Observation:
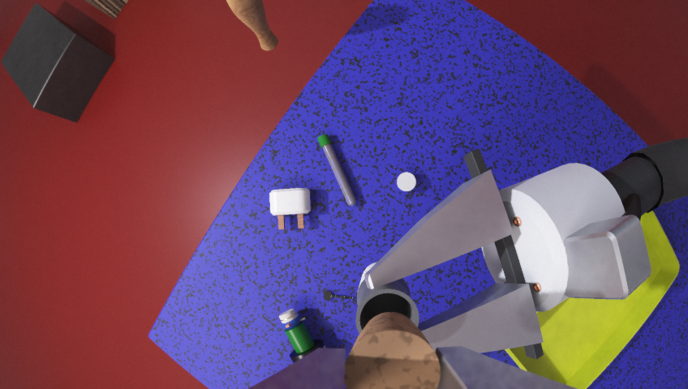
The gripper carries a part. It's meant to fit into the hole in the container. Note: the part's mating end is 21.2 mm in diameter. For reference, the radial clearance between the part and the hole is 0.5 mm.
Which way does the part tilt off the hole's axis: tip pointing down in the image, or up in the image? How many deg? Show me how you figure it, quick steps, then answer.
Tip at [390, 339]
30 mm back along its center line: [391, 368]
If it were straight, that would be at [395, 373]
The difference has a component of 4.2 px up in the image
At about 3.65 px/mm, that's 4.2 / 3.65 = 1.2 mm
Its back end leans asin(1.2 / 30) = 2° that way, so its tip points down in the image
So: 2° down
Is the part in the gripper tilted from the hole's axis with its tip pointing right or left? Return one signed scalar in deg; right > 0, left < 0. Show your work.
Tip at [390, 339]
30 mm back along its center line: [391, 368]
If it were straight, that would be at [395, 373]
The difference has a component of 3.9 px left
At about 4.1 px/mm, that's 3.9 / 4.1 = 1.0 mm
Its back end leans asin(1.0 / 30) = 2° that way, so its tip points right
So: 2
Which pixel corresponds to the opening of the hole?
[387, 319]
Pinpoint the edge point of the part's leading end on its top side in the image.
[390, 311]
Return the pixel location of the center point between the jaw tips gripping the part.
[390, 363]
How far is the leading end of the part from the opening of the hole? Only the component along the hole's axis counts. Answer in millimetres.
Hard to tell when looking along the axis: probably 17 to 32 mm. A side view would settle it.
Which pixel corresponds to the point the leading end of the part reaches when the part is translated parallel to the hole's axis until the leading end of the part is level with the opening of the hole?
[387, 320]
